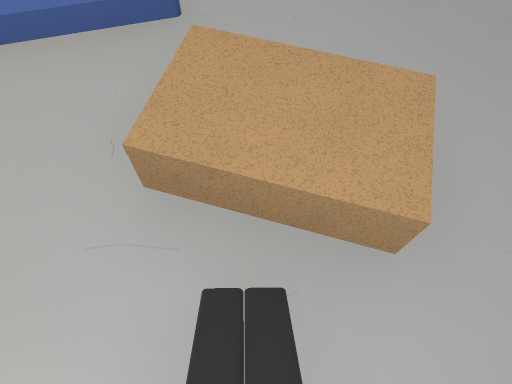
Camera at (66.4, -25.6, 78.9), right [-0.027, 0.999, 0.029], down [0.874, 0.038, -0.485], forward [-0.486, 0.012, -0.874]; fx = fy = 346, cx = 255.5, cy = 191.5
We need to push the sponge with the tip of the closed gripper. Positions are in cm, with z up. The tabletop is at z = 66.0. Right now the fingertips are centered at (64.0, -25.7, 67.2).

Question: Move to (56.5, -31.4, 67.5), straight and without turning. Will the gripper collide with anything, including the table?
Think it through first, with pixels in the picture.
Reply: Path of the gripper's tip: (243, 300) to (116, 113)
Height above the table: 1.2 cm to 1.5 cm
After 4.8 cm, a finger hits the sponge at (201, 182).
Answer: Yes

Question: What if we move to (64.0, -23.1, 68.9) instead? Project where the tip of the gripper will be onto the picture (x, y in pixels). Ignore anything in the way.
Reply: (334, 291)
